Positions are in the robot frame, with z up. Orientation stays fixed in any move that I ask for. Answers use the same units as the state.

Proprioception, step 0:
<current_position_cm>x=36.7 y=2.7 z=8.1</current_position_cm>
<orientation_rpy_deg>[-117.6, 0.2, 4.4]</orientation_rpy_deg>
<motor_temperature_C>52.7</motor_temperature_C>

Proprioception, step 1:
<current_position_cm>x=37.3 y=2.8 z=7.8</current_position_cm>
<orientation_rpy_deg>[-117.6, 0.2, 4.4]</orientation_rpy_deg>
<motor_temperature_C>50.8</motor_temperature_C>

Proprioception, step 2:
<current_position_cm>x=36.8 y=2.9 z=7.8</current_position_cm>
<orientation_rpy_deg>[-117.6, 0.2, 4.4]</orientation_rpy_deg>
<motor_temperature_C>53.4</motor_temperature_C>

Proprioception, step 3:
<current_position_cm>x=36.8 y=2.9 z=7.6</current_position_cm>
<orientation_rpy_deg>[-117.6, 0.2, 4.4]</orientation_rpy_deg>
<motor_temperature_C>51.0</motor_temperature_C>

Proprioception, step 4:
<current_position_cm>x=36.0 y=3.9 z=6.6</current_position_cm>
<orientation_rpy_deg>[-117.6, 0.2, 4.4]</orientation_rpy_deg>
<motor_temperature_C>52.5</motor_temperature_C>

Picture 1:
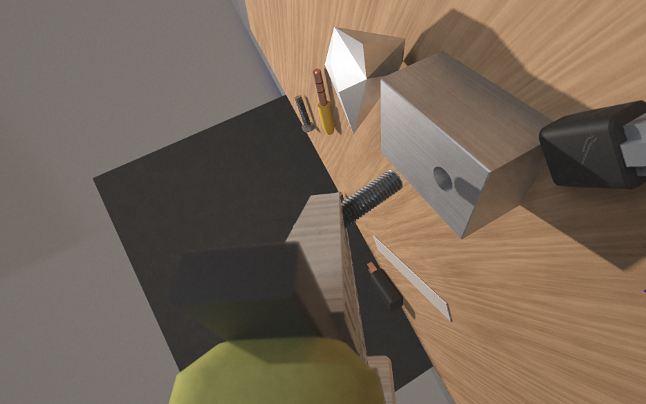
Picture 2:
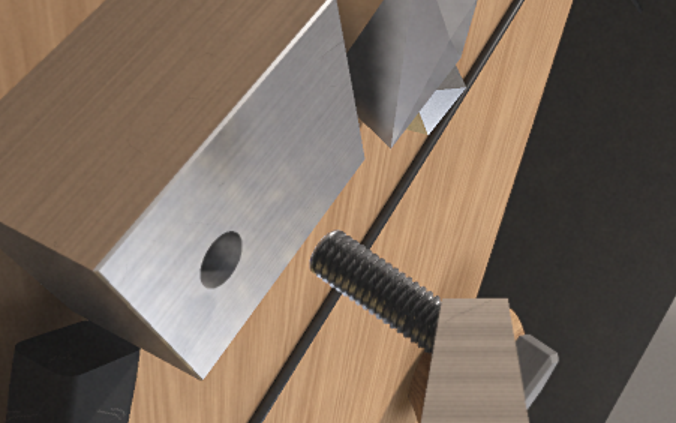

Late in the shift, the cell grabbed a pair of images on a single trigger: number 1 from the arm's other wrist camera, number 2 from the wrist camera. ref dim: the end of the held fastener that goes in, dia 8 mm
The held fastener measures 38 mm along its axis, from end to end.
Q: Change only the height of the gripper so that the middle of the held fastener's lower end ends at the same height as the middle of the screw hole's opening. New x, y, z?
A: x=36.0 y=3.9 z=5.3

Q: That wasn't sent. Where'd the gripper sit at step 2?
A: x=36.8 y=2.9 z=7.8
